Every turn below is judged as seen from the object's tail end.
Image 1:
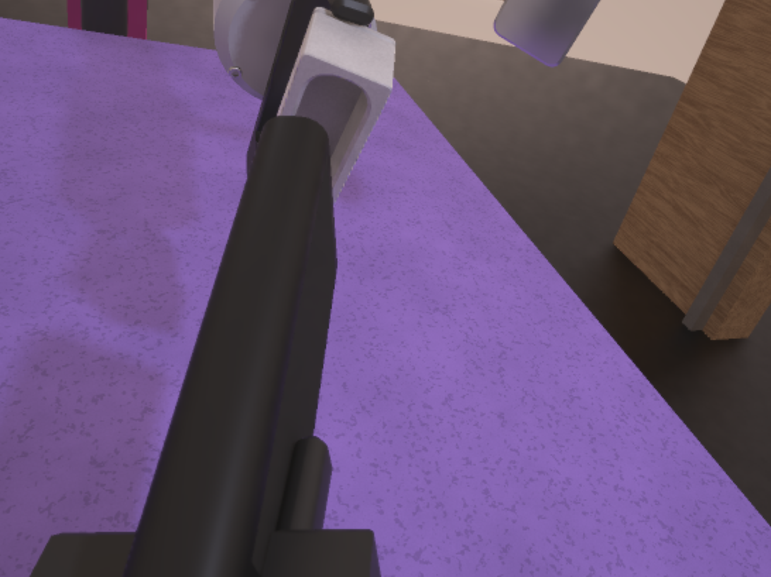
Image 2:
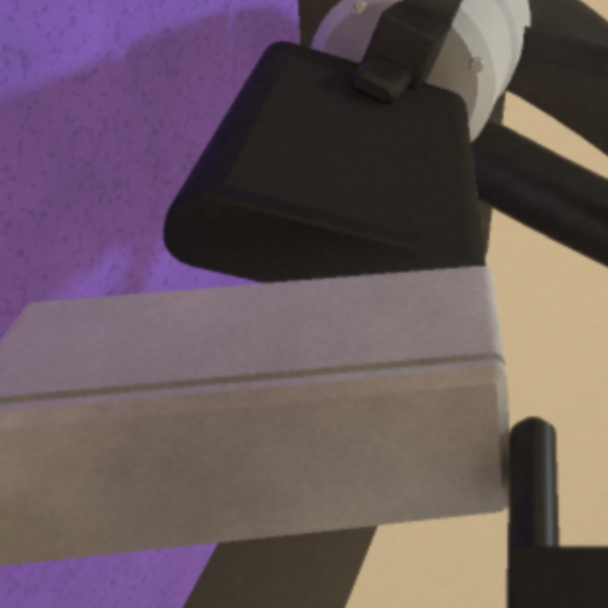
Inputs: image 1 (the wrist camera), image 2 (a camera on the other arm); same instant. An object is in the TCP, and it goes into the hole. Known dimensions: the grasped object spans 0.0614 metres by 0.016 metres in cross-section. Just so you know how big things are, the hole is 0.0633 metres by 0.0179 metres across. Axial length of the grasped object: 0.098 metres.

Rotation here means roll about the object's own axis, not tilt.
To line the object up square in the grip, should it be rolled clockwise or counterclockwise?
Counterclockwise
